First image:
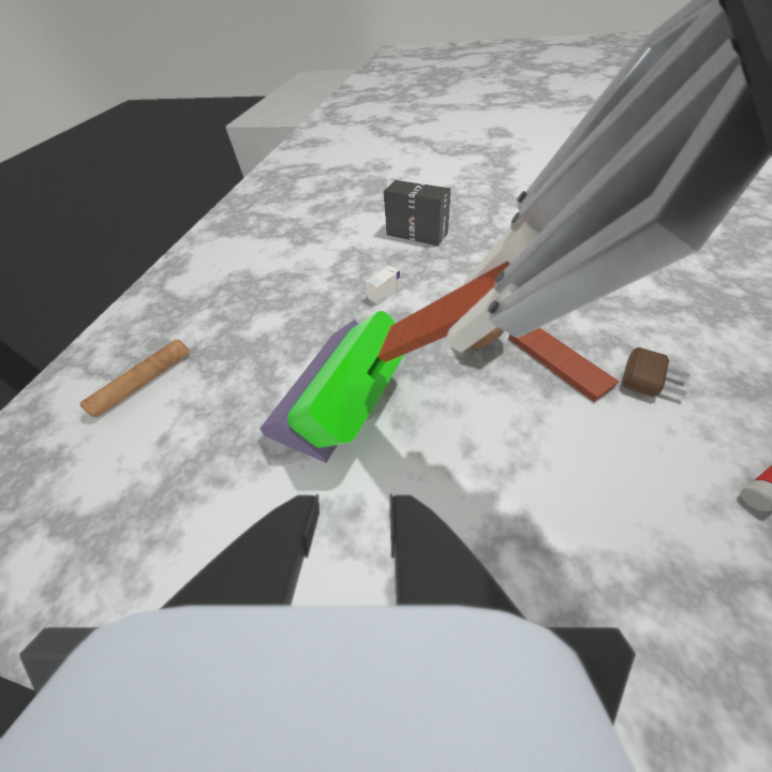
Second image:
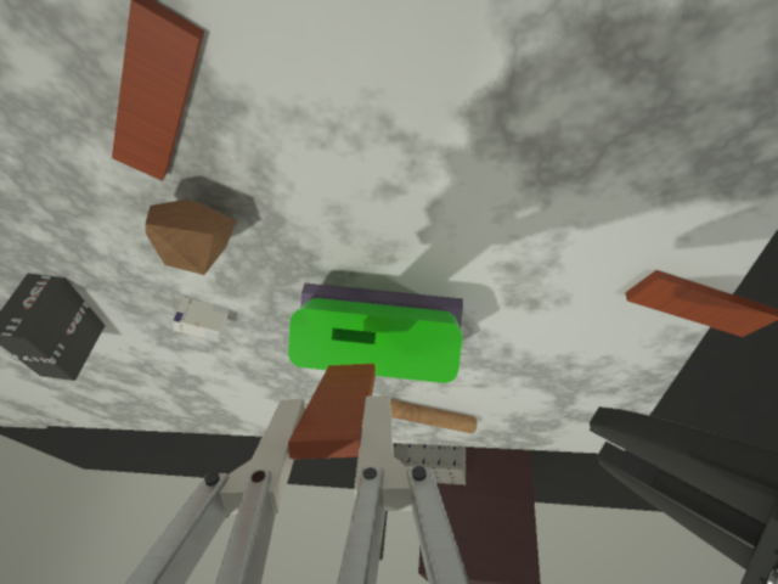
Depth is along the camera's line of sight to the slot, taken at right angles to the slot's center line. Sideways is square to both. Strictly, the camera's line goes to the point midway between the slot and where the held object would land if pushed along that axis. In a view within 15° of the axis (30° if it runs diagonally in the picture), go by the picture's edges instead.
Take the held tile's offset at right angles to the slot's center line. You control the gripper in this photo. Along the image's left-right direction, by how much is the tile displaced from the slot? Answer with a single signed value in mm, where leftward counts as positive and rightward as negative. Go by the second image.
-7 mm
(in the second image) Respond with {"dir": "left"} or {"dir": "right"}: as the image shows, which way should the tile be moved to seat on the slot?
{"dir": "left"}
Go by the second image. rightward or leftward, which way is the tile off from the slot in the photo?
rightward
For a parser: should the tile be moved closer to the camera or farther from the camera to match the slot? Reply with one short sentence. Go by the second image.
It should be moved closer to the camera.
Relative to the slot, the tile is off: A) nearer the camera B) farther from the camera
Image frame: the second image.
B
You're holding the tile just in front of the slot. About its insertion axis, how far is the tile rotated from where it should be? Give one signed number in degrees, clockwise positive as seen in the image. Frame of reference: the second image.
-9.0°
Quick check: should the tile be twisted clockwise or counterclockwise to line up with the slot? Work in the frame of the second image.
clockwise
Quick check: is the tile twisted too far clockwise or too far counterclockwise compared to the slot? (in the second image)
counterclockwise
